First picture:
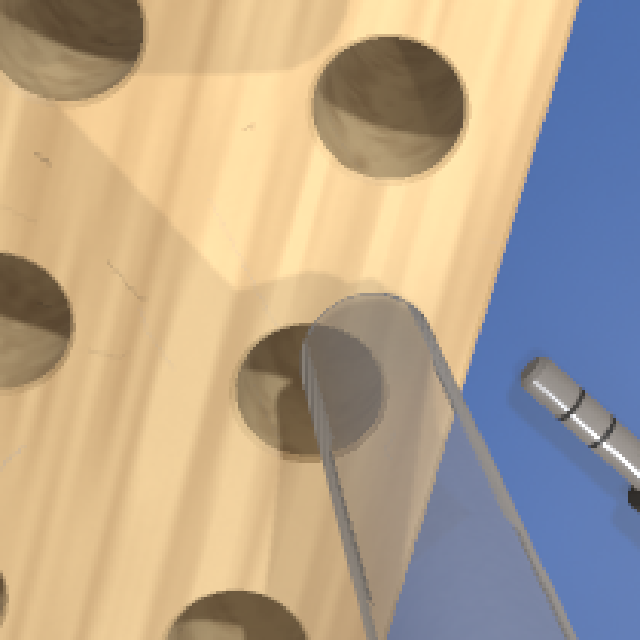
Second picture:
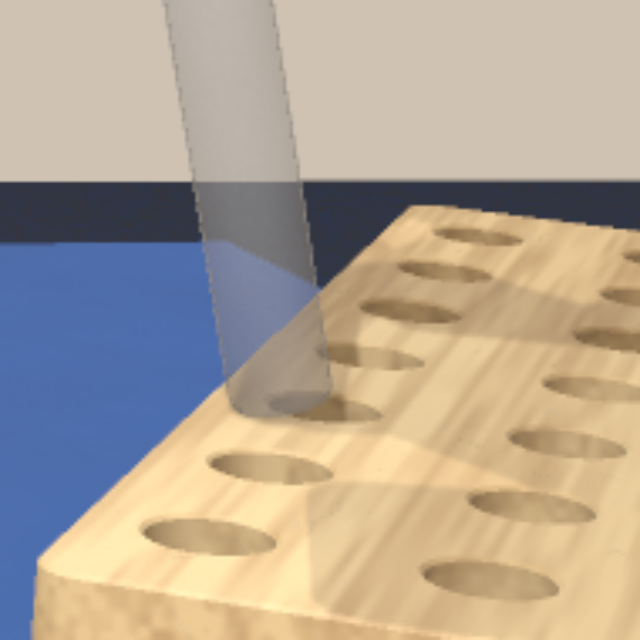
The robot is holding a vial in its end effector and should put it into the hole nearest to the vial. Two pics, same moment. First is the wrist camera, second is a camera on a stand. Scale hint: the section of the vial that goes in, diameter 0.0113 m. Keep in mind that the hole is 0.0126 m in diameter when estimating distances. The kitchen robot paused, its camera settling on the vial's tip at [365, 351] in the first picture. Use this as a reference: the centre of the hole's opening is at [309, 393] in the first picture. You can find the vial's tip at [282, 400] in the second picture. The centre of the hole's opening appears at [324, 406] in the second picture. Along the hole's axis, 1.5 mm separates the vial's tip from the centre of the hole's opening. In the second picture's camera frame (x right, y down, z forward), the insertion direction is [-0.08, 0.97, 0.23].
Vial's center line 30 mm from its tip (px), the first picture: [430, 532]
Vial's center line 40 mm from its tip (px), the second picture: [225, 43]
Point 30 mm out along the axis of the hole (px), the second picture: [351, 136]
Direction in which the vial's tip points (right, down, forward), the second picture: [0.16, 0.94, 0.31]
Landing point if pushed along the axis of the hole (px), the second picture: [280, 413]
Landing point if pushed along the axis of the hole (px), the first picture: [367, 342]
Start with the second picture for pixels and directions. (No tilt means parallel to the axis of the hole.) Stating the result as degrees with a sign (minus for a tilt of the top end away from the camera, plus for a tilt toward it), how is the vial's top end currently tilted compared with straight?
+6°
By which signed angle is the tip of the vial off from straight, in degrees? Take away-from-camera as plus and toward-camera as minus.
+6°
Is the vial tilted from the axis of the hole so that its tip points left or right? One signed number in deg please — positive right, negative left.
14
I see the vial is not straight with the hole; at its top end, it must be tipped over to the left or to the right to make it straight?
It must be tipped to the right.
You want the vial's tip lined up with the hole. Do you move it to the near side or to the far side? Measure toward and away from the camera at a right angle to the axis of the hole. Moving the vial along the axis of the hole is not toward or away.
Far side
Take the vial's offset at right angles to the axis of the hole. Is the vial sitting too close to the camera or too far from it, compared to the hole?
Too close
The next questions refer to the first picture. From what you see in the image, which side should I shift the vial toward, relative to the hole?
The left
